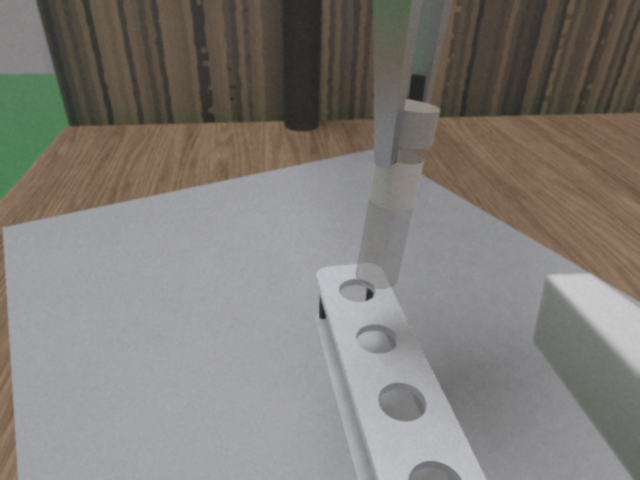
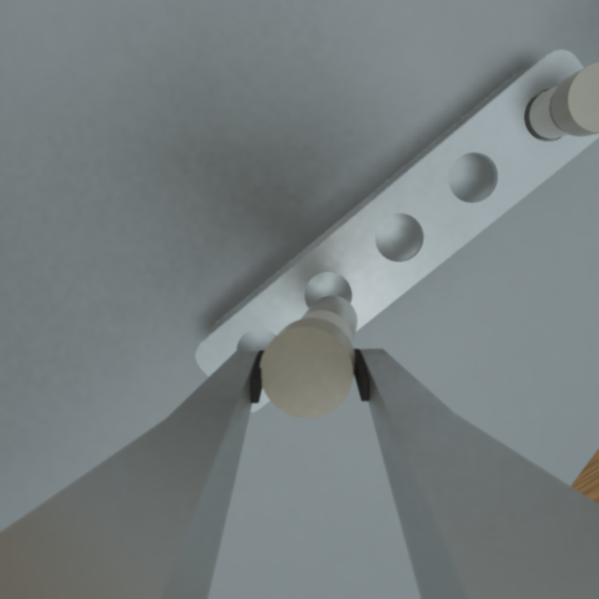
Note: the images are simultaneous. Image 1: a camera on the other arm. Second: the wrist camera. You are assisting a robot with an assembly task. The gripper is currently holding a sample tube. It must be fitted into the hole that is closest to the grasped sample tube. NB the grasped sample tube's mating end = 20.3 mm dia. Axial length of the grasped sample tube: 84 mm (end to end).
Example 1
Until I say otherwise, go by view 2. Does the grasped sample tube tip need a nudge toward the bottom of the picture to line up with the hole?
no

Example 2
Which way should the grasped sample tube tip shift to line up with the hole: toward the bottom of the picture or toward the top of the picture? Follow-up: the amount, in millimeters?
3.8 mm up

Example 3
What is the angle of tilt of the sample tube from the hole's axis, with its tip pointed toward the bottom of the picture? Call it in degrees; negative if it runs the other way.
2

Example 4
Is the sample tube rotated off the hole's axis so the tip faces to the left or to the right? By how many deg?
7° right

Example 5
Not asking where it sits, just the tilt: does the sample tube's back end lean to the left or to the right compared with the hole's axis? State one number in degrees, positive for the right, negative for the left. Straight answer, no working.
-7

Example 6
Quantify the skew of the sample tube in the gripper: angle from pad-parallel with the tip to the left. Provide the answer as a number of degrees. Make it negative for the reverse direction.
-7

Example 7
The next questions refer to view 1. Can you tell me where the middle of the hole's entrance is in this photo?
(376, 338)

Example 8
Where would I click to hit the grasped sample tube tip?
(376, 278)

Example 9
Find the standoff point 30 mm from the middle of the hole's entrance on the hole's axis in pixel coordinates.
(381, 293)

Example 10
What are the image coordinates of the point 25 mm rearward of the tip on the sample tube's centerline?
(385, 233)

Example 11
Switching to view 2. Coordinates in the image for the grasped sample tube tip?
(332, 320)

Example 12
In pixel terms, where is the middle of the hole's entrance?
(328, 295)

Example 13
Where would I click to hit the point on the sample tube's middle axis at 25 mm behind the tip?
(326, 332)

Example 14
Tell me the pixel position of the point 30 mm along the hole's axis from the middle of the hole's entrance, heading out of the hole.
(331, 307)

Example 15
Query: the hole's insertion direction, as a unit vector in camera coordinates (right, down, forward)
[0.01, -0.17, 0.98]

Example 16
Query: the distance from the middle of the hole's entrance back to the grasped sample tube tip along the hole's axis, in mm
37.9

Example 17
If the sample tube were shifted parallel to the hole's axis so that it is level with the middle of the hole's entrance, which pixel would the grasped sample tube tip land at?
(328, 303)

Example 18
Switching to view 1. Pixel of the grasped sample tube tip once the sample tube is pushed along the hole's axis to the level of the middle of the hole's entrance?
(370, 336)

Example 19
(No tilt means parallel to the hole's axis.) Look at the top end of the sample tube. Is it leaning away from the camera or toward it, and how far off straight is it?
Away from the camera, 6 degrees

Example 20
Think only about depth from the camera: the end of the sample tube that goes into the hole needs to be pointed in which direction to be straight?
Away from the camera
